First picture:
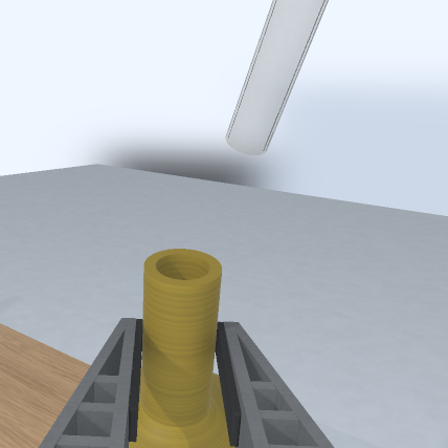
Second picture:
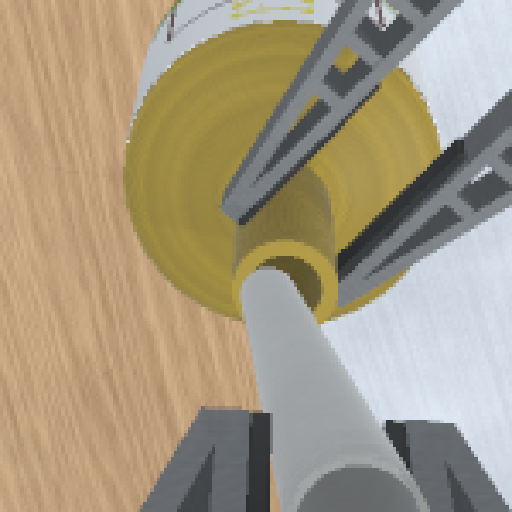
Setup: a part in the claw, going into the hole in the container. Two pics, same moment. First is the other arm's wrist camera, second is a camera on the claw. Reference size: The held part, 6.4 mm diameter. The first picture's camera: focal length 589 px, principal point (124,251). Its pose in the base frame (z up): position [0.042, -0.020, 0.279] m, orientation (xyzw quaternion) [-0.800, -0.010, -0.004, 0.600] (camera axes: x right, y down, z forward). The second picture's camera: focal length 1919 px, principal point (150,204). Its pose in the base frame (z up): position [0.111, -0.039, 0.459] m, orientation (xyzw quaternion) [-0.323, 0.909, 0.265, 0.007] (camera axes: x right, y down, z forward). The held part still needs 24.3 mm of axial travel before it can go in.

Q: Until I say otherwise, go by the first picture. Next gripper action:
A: Swing the part's tail end 13° left and 14° away from the camera, pivoting on its tip. Shift the part 8.6 mm left and 5.1 mm away from the camera. Then guide it straight in.
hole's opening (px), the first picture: (182,266)
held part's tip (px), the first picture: (246,142)
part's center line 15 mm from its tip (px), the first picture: (283,45)
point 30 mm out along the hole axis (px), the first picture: (192,93)
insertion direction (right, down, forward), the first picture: [0.00, 0.89, 0.46]
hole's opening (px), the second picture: (284,290)
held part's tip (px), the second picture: (268,294)
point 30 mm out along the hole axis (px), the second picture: (286,393)
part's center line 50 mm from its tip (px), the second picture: (284,336)
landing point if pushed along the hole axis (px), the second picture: (268,219)
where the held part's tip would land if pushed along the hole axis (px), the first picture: (232,284)

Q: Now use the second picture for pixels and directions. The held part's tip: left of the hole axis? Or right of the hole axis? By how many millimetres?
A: left, 2.0 mm

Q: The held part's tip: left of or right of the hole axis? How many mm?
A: left, 2.0 mm

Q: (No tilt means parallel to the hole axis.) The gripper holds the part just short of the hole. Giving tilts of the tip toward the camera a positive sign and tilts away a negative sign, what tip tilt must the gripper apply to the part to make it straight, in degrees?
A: +19°

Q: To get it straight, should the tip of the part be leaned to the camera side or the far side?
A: Lean it 19° to the camera side.
